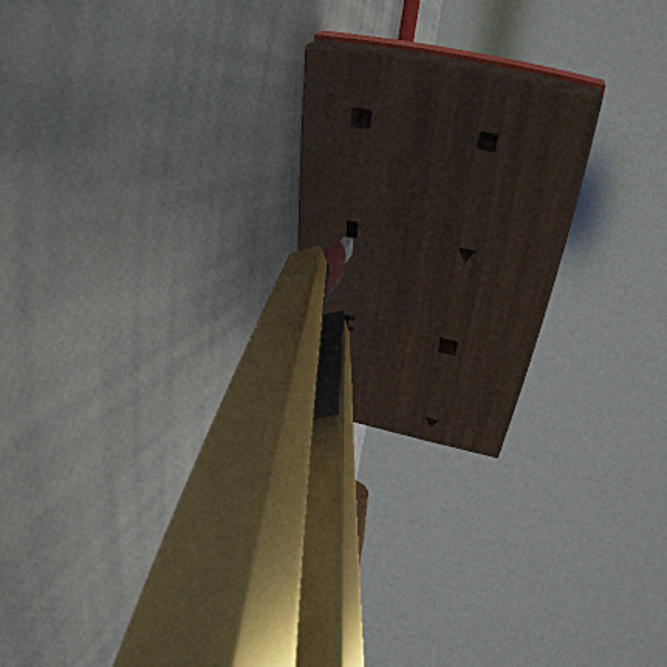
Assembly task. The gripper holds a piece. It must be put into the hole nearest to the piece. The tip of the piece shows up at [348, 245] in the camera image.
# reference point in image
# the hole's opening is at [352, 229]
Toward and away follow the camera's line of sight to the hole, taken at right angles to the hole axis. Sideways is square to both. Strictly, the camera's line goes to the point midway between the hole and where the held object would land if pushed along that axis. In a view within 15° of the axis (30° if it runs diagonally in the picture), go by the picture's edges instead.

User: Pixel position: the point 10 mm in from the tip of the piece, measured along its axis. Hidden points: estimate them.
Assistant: [332, 267]
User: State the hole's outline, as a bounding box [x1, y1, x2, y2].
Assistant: [345, 219, 358, 238]
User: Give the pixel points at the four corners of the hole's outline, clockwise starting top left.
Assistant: [347, 219], [358, 222], [356, 238], [345, 236]
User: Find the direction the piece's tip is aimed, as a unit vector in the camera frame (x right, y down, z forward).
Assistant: [0.29, -0.56, 0.78]
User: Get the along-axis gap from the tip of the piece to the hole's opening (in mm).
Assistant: 10.6 mm
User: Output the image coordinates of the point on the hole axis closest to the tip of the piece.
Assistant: [337, 250]
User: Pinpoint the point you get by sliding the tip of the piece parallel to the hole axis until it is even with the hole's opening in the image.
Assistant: [361, 224]
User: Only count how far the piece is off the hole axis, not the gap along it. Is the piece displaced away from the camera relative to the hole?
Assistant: No
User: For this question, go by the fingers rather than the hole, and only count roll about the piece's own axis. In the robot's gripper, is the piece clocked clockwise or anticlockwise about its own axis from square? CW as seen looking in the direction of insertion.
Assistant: clockwise
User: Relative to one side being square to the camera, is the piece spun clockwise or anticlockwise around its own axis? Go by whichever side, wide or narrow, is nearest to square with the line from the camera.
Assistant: anticlockwise
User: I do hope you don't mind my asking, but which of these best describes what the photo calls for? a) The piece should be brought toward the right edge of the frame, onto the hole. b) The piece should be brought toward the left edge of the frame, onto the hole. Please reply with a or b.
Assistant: b
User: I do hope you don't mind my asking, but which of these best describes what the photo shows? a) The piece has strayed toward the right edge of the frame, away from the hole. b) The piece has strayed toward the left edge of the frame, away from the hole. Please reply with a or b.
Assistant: a
